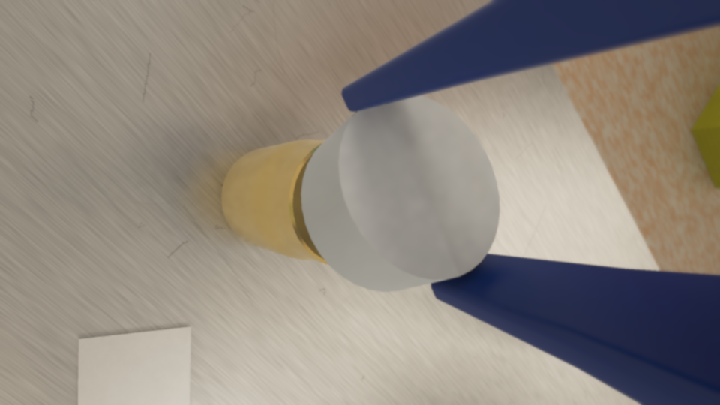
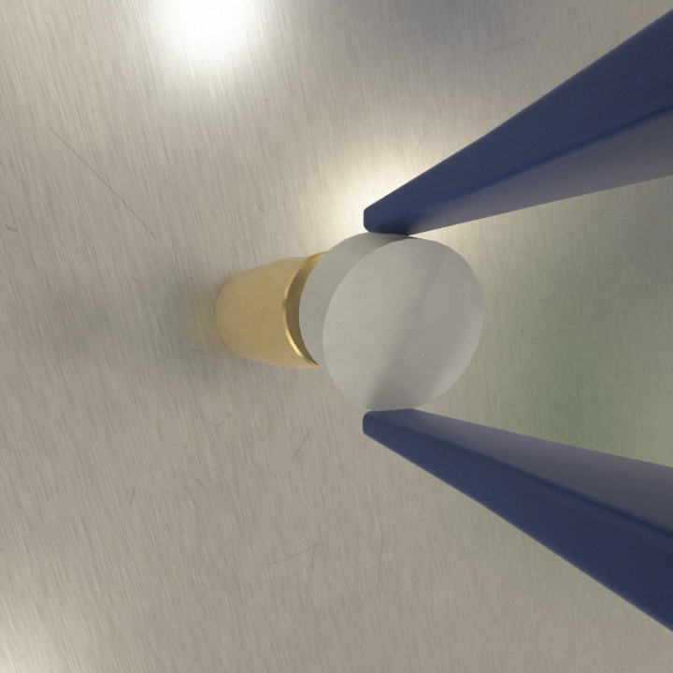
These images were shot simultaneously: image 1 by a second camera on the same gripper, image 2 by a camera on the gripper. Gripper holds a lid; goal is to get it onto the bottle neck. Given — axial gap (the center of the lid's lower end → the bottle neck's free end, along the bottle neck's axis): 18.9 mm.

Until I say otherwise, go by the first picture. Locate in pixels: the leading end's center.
[379, 206]

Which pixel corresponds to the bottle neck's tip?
[351, 202]

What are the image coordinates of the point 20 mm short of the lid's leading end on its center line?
[420, 185]

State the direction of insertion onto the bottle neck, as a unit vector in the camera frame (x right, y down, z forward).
[-0.50, -0.03, 0.86]

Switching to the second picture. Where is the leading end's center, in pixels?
[373, 310]

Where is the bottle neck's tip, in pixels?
[339, 311]

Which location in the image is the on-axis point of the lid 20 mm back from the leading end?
[403, 327]

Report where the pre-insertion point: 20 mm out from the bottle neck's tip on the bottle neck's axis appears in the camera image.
[371, 309]

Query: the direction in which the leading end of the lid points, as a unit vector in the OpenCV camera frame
[-0.35, -0.30, 0.89]

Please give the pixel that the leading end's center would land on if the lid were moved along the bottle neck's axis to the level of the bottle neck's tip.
[342, 311]

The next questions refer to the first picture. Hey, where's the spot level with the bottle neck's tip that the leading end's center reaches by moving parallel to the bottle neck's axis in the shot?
[348, 204]

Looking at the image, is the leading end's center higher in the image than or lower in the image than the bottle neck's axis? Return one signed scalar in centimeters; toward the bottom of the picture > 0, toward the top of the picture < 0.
0.1

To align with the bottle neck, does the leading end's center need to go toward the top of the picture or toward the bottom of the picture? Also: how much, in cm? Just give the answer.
Up, 0.1 cm

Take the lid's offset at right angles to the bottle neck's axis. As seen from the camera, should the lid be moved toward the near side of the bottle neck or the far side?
far

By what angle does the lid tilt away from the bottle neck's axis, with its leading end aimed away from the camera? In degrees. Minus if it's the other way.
1

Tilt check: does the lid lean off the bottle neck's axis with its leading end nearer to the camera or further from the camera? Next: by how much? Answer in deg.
Further, 1 degree

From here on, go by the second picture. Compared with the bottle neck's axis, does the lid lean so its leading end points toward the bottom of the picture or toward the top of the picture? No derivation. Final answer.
Up

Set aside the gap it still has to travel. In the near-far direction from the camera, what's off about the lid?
It's too far from the camera.
